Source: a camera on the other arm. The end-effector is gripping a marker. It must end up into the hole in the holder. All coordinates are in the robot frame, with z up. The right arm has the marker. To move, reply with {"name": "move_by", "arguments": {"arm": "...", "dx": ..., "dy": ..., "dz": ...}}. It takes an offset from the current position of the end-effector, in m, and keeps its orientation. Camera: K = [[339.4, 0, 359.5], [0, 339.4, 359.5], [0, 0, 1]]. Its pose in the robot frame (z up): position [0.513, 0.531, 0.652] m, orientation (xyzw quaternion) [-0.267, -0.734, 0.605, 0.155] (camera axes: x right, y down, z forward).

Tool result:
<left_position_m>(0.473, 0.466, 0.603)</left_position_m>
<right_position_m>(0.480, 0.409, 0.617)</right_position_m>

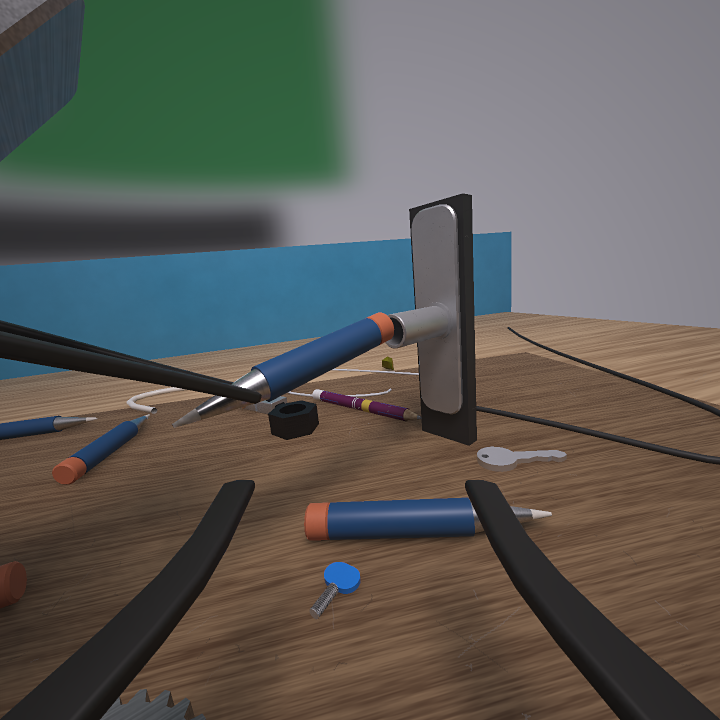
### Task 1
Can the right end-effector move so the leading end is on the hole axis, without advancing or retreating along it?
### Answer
{"name": "move_by", "arguments": {"arm": "right", "dx": 0.001, "dy": -0.006, "dz": -0.005}}

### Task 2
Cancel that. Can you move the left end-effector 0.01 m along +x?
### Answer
{"name": "move_by", "arguments": {"arm": "left", "dx": 0.010, "dy": 0.000, "dz": 0.000}}
